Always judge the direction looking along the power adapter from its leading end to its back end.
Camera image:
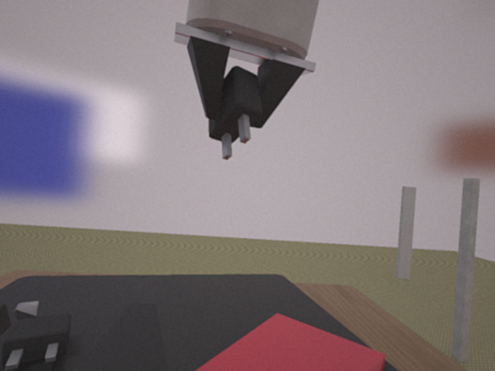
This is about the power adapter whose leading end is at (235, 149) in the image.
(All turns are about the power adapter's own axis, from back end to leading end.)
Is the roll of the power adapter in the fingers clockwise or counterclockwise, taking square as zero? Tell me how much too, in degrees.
14.0 degrees clockwise
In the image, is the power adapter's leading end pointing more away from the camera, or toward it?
toward
